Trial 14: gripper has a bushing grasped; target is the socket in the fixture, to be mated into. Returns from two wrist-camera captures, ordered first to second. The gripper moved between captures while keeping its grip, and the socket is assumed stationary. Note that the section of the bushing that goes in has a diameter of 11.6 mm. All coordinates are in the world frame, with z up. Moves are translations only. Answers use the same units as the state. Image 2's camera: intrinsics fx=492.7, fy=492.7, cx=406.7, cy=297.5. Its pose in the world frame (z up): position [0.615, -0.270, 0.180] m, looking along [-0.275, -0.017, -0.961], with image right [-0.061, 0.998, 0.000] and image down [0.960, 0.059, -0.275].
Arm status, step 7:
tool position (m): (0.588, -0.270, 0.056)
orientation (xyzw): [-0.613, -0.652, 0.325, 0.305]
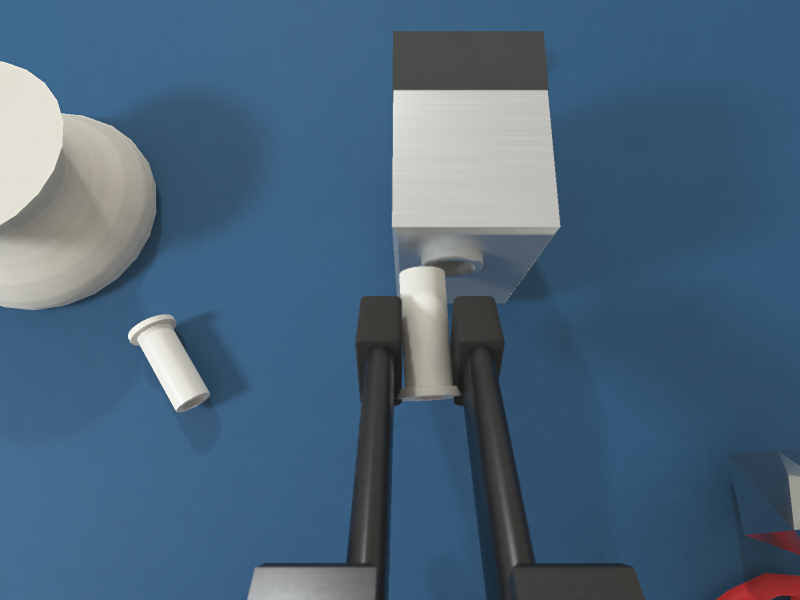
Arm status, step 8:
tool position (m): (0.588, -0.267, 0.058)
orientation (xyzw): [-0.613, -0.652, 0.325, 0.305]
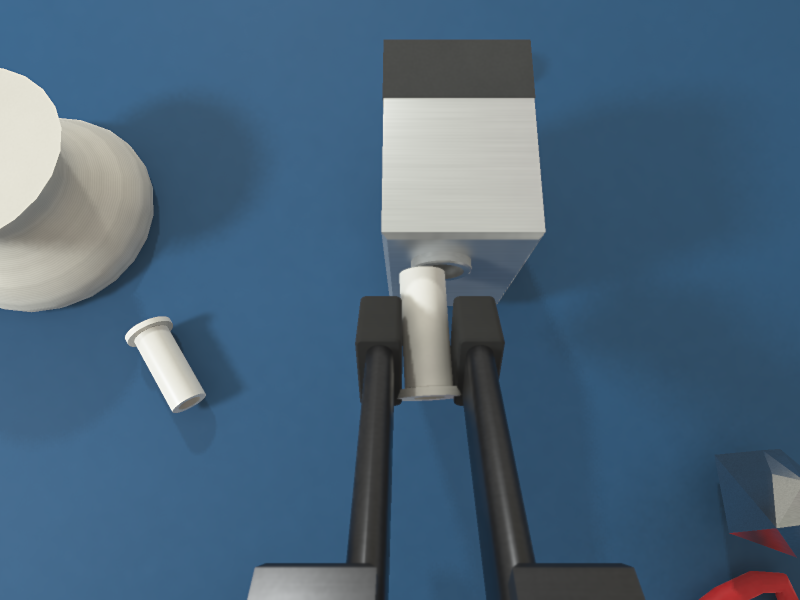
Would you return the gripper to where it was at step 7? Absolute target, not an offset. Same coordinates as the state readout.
(0.588, -0.270, 0.056)
